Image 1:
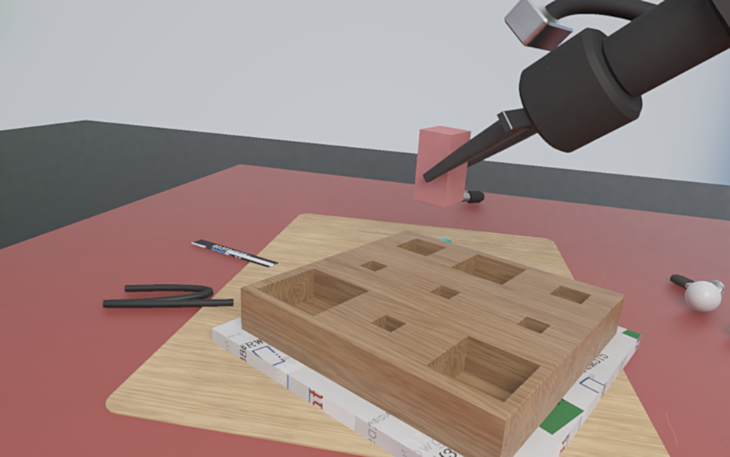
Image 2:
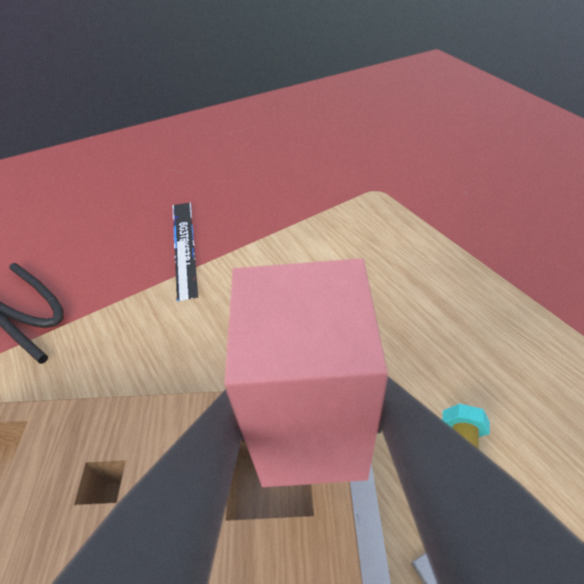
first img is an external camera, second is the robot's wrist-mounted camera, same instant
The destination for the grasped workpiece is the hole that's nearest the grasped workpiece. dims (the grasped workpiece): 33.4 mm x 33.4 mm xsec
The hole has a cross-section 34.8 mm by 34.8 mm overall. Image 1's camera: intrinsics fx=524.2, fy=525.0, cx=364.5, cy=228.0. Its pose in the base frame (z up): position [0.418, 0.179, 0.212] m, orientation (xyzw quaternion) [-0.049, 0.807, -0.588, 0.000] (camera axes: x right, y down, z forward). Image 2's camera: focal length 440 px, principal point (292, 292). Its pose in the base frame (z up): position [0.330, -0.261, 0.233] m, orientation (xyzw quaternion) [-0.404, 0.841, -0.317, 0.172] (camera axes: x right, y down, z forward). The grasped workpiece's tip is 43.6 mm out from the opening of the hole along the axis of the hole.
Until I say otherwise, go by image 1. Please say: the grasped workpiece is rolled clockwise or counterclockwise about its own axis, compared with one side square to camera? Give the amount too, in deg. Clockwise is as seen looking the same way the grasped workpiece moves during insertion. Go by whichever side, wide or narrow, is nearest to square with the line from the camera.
Clockwise, 31°

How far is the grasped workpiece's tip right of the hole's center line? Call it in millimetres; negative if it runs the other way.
+11.8

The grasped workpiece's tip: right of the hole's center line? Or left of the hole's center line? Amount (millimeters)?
Right, 11.8 mm

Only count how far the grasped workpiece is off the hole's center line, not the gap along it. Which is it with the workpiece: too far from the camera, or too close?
Too far from the camera, 13.1 mm.

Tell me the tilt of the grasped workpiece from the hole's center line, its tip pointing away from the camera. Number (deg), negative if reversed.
+2
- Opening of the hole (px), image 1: (421, 246)
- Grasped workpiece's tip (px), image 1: (438, 200)
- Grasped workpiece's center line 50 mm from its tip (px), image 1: (443, 147)
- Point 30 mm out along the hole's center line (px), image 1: (424, 216)
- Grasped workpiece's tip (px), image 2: (311, 433)
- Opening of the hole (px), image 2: (269, 473)
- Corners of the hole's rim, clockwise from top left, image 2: (230, 435), (308, 431), (314, 516), (225, 520)
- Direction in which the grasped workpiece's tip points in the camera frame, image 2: [0.07, 0.66, 0.75]
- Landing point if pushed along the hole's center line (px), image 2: (311, 478)
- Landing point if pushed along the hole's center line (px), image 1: (434, 243)

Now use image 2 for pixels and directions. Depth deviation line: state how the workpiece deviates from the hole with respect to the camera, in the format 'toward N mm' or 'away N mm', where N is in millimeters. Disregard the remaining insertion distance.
toward 4.2 mm

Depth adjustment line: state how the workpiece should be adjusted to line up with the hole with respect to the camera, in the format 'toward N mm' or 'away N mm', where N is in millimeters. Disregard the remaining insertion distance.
away 4.2 mm
